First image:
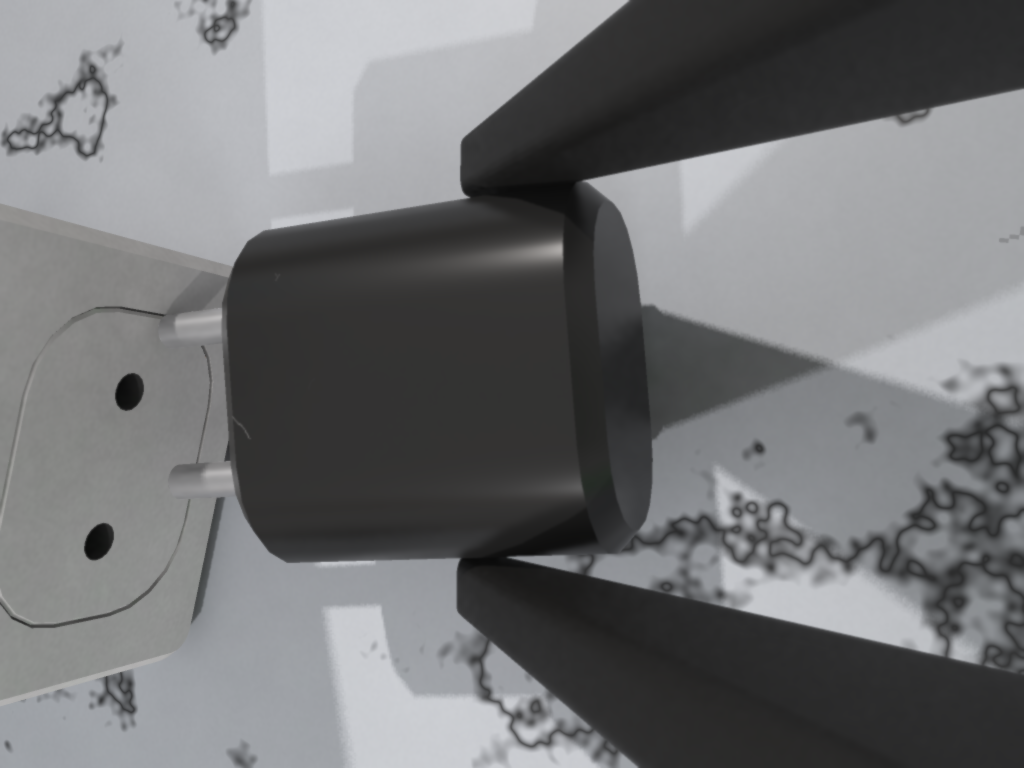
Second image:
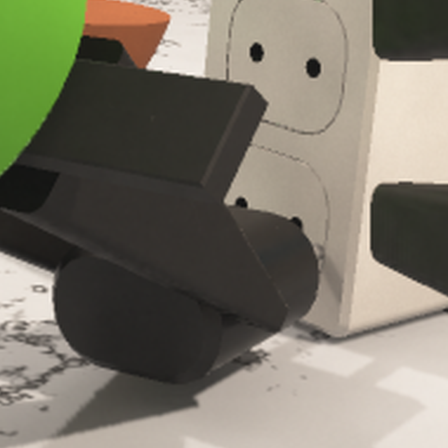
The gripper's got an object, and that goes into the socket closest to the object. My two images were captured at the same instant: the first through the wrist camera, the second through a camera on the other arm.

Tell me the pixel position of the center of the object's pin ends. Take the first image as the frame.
[171, 407]

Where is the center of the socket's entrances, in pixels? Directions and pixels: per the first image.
[114, 466]

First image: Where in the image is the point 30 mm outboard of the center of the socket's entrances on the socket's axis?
[316, 527]

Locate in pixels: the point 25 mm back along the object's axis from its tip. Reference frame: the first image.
[346, 390]

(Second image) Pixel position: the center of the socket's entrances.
[268, 216]

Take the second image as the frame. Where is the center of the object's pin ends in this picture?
[281, 244]

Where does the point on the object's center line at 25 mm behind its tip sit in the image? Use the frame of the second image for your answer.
[222, 271]

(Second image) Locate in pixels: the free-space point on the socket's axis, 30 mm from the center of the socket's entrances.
[168, 232]

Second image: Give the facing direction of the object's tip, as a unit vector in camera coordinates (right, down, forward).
[0.40, -0.16, 0.90]

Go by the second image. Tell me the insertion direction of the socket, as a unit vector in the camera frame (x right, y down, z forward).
[0.63, -0.07, 0.77]

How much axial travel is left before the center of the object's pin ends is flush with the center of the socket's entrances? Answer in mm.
3.3 mm

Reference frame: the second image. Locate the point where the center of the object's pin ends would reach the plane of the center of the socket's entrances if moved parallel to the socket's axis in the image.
[291, 242]

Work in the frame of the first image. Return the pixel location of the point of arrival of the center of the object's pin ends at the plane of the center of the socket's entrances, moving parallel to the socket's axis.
[151, 401]

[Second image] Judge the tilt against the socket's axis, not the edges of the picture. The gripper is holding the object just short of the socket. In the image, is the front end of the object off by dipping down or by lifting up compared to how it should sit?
up

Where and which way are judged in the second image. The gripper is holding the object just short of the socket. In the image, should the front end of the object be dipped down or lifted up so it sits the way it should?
down

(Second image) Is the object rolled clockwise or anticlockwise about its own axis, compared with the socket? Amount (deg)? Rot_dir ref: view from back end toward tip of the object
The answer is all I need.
3 degrees anticlockwise

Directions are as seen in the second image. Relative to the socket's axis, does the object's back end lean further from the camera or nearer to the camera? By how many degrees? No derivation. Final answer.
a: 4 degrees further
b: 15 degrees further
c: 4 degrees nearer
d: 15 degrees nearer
d

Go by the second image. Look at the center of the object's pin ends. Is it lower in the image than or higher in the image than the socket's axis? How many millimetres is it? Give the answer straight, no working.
7.0 mm lower

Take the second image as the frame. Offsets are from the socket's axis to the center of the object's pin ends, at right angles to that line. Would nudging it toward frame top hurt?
No

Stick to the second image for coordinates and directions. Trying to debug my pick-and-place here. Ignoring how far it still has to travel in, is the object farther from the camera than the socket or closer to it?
Closer

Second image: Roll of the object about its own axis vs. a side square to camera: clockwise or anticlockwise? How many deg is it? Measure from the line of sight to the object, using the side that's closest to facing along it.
31 degrees clockwise
